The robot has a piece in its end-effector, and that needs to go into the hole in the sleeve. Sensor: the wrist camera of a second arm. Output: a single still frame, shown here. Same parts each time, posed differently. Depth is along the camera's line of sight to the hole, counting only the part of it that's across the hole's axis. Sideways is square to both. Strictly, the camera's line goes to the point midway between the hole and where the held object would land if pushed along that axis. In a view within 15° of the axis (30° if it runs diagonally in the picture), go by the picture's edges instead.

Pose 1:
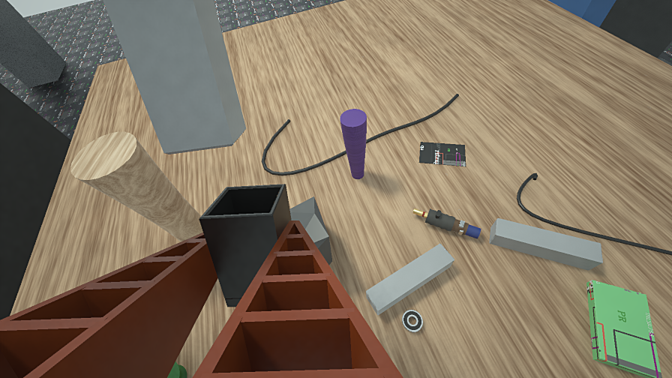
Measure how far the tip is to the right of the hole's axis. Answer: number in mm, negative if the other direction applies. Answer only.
-7.3
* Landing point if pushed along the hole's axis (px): (228, 212)
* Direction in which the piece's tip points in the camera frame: [0.11, 0.89, 0.44]
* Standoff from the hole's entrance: 25.9 mm

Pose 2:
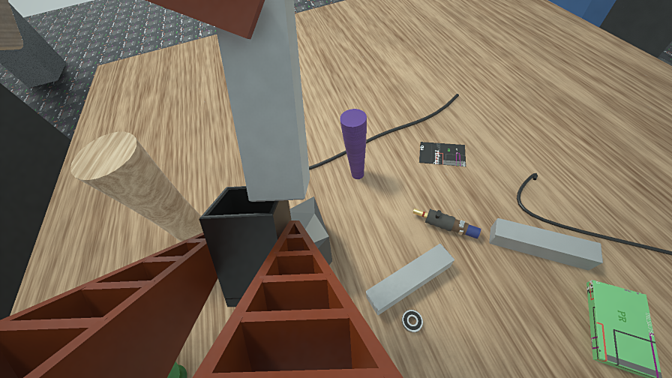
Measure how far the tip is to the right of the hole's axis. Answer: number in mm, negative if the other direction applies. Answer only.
13.7
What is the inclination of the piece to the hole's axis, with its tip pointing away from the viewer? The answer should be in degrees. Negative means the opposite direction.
-2
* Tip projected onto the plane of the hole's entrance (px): (283, 197)
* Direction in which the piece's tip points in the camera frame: [0.05, 0.91, 0.41]
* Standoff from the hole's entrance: 3.0 mm

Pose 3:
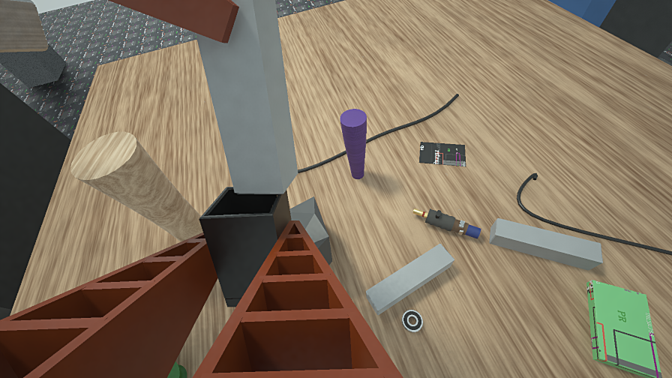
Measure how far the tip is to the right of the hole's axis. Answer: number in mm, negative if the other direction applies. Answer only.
9.4
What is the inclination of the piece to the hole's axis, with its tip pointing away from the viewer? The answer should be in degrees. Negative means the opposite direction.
0
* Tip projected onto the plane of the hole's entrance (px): (269, 189)
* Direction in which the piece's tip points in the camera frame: [0.06, 0.90, 0.44]
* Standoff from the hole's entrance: 2.4 mm

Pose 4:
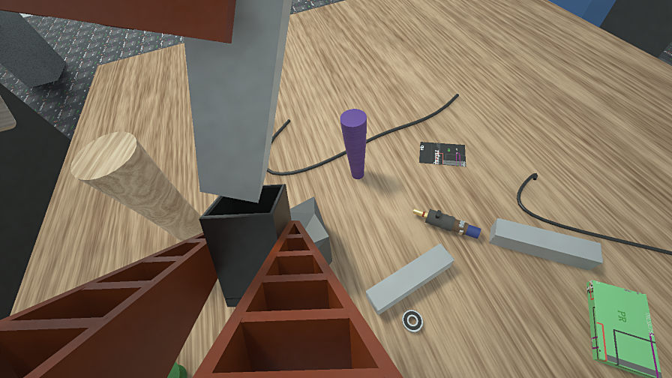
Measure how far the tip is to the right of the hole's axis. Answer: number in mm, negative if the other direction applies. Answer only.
-1.9
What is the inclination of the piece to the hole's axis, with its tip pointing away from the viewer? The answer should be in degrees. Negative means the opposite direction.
27
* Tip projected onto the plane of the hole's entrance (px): (241, 199)
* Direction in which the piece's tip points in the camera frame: [-0.28, 0.65, 0.71]
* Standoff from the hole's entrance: 8.7 mm

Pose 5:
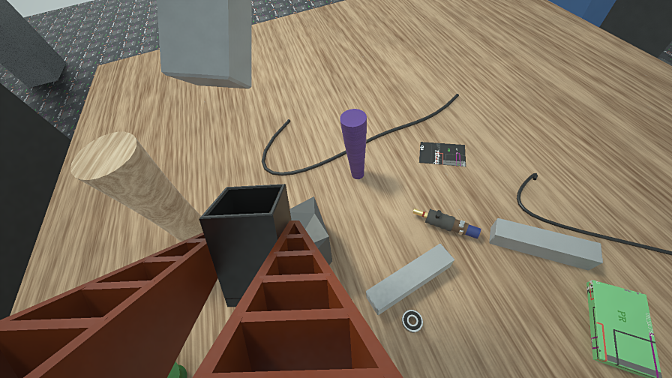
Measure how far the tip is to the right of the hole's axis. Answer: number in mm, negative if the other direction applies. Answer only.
-2.7
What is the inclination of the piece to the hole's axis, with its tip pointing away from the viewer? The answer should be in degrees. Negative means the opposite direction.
-10
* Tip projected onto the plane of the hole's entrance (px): (239, 200)
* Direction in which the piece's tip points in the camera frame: [-0.07, 0.97, 0.21]
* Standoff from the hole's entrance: 42.7 mm

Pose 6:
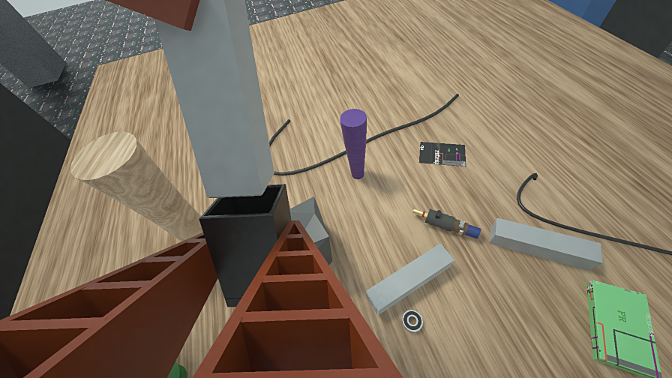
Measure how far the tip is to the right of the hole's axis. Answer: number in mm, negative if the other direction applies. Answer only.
0.0
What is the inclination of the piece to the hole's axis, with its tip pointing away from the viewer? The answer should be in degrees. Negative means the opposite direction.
0
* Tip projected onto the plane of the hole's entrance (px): (246, 198)
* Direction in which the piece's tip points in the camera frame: [0.06, 0.90, 0.44]
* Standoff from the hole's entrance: 5.5 mm
